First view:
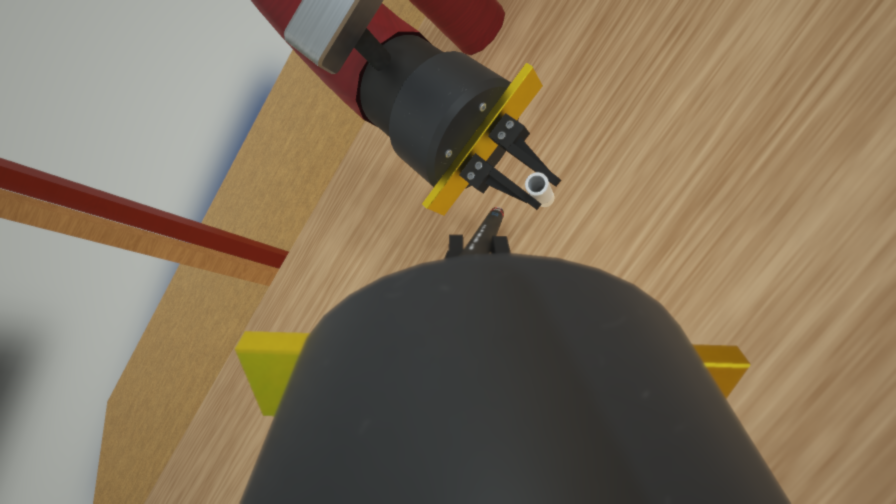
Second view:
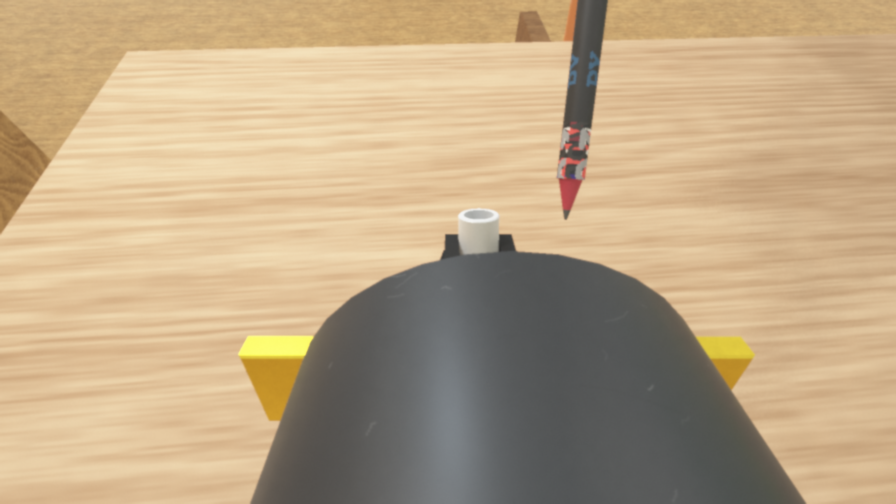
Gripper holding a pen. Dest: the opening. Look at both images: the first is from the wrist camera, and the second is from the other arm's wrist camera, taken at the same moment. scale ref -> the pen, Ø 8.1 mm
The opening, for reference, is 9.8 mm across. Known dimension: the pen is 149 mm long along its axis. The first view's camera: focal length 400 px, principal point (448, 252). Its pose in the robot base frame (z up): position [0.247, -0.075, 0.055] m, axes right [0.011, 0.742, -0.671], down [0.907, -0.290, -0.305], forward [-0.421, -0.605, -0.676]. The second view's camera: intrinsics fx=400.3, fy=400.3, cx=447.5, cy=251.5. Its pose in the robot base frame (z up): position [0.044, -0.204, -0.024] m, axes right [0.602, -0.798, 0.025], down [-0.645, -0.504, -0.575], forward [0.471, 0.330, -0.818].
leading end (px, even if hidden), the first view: (498, 211)
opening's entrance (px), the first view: (536, 183)
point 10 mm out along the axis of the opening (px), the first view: (534, 180)
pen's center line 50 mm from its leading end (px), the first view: (491, 224)
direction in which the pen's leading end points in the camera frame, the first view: [0.18, -0.22, 0.96]
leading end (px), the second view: (565, 219)
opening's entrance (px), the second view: (478, 214)
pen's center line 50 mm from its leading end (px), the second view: (587, 41)
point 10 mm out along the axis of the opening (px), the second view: (479, 183)
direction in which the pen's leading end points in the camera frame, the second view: [-0.07, 0.98, 0.17]
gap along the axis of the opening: 0.2 mm
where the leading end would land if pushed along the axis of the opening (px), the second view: (565, 220)
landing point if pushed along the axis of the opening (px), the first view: (498, 211)
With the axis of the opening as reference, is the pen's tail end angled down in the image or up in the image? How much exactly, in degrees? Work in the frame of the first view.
down, 13°
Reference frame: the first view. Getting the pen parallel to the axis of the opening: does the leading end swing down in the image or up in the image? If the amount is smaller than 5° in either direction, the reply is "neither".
down
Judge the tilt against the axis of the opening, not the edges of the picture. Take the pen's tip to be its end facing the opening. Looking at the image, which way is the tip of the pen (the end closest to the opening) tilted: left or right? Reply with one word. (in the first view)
left
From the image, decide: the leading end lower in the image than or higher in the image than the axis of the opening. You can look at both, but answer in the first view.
lower
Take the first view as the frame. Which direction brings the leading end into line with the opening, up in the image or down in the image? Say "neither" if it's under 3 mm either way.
up
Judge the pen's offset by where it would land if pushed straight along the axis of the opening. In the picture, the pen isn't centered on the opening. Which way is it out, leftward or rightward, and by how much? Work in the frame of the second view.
Rightward, 26.4 mm
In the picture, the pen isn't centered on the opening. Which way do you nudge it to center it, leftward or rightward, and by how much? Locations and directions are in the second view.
Leftward, 26.4 mm
